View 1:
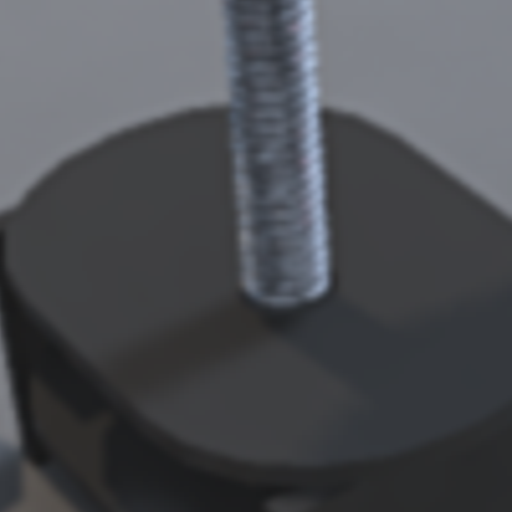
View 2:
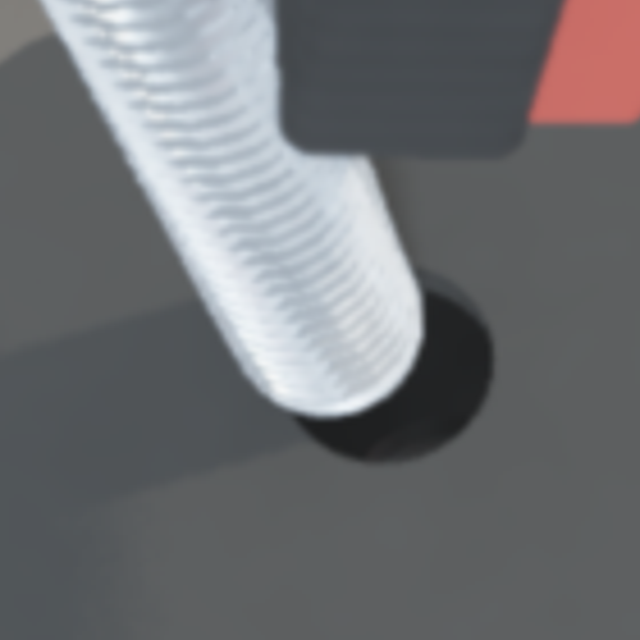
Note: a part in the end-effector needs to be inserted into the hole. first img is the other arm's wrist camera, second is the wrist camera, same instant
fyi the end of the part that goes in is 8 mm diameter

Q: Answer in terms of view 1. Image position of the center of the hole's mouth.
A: (287, 286)
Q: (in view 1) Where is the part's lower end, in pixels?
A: (286, 283)
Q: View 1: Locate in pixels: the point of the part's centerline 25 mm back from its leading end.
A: (269, 42)
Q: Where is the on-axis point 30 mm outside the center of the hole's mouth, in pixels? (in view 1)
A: (251, 4)
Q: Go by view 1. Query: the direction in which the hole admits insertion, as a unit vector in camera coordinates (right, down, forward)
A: [0.10, 0.90, 0.43]
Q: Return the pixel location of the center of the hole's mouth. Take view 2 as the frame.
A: (386, 362)
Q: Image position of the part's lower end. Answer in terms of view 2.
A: (329, 328)
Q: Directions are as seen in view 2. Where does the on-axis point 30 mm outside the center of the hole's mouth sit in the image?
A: (249, 12)
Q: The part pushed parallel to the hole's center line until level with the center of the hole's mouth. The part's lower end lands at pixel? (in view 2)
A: (337, 346)
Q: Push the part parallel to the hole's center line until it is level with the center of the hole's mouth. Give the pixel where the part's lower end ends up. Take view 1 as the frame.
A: (288, 300)
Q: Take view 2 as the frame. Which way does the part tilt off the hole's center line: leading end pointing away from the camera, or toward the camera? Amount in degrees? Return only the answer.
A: Away, 3.2 degrees
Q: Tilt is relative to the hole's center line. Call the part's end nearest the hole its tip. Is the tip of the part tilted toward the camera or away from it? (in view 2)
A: away
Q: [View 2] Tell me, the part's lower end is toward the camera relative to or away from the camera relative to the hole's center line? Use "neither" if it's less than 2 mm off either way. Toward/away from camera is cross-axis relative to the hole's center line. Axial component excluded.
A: neither
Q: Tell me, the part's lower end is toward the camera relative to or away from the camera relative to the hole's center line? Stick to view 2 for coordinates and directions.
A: Away
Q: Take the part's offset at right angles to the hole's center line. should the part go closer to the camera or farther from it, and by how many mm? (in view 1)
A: farther from the camera, 2 mm
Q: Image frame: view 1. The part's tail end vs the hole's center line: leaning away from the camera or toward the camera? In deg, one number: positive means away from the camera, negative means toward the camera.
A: +1.5
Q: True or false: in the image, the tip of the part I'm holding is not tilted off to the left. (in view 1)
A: False
